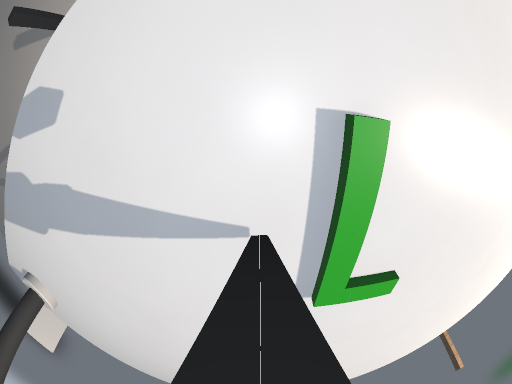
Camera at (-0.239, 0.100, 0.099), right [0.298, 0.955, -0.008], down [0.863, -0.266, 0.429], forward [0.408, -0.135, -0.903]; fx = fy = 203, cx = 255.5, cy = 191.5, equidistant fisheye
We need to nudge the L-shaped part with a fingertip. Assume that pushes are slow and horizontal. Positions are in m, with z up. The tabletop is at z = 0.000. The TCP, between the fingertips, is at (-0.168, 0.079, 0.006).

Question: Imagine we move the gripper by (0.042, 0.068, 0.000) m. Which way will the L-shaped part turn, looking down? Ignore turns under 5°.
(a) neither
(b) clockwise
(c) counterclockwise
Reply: a

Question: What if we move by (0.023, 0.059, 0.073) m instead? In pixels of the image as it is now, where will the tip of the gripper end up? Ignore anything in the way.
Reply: (409, 340)

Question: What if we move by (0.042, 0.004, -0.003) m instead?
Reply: (282, 278)
